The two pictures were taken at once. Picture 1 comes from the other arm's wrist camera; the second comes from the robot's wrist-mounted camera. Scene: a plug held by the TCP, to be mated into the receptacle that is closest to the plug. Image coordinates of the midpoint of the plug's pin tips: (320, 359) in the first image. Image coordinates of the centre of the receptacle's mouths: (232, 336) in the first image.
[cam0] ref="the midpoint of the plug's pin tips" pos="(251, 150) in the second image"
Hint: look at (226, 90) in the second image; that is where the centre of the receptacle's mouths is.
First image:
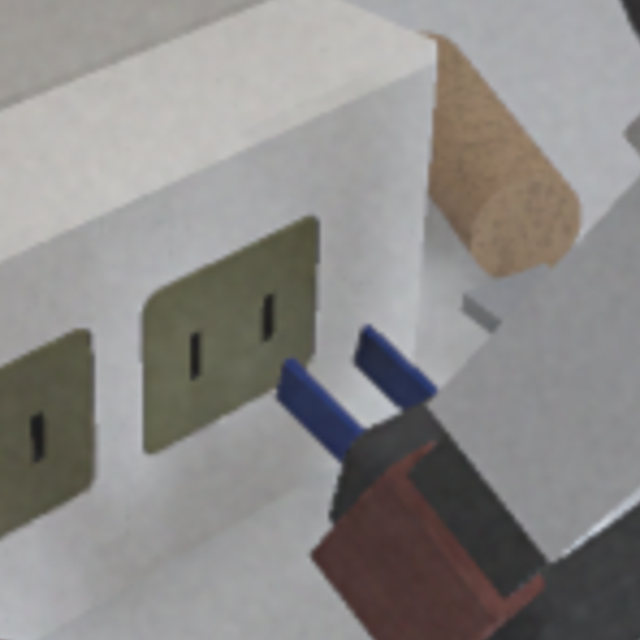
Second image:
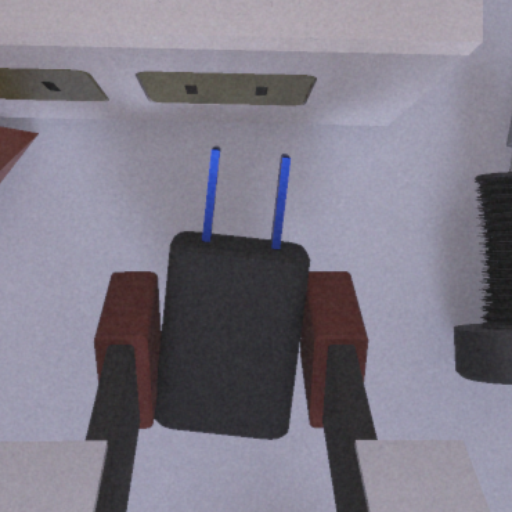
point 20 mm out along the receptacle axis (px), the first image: (347, 403)
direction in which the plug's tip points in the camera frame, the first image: [-0.61, -0.66, 0.45]
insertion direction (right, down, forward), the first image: [-0.69, -0.47, 0.55]
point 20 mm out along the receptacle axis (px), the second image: (223, 200)
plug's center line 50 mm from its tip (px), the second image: (221, 410)
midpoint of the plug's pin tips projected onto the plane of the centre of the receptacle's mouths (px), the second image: (252, 91)
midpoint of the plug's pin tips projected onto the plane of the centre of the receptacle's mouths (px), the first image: (259, 324)
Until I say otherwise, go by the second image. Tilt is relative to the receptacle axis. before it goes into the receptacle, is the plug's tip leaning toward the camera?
yes
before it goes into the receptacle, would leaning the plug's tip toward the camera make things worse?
yes
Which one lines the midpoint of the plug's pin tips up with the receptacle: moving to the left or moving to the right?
left
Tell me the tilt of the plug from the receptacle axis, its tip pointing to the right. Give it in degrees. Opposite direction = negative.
5
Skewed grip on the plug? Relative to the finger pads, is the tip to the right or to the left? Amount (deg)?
right, 6°
